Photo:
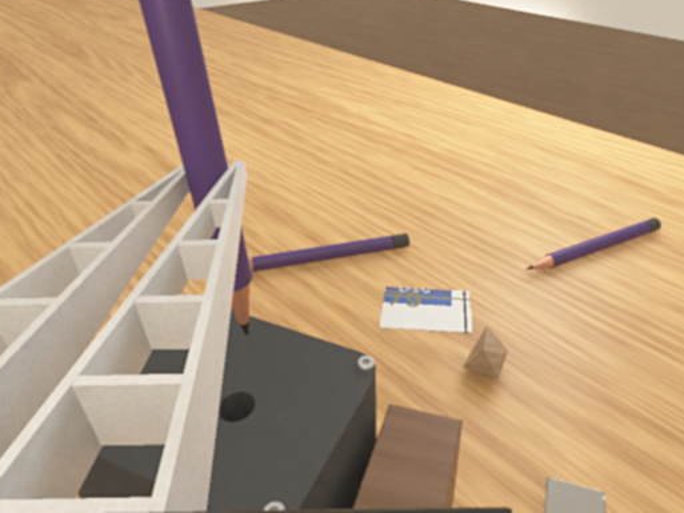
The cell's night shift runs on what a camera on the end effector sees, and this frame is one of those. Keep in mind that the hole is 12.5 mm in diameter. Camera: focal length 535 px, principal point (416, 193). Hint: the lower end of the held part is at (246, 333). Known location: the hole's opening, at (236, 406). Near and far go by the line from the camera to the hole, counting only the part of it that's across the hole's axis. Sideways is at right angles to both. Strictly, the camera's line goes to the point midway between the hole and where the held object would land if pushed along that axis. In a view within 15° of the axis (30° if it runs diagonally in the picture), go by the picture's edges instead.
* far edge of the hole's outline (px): (234, 392)
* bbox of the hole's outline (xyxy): [217, 391, 255, 422]
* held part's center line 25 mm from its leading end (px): (230, 266)
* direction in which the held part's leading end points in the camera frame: [0.02, 0.87, 0.49]
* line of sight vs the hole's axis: 40.8°
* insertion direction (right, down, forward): [-0.03, 0.87, 0.50]
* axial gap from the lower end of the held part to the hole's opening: 41 mm
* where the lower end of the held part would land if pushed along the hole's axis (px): (262, 422)
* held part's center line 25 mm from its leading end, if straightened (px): (235, 267)
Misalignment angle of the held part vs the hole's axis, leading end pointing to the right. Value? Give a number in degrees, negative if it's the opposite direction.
2.8
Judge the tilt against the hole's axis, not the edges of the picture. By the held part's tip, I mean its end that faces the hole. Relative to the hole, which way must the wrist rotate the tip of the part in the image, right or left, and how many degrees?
Left, 2.8 degrees
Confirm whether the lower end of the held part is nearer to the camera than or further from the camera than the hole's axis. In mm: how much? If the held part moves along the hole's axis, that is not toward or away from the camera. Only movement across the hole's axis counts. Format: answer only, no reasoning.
nearer, 10 mm
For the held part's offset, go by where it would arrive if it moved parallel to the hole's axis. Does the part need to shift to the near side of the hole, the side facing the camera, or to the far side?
far
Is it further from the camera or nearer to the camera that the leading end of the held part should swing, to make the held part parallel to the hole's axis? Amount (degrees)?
further, 1.5°
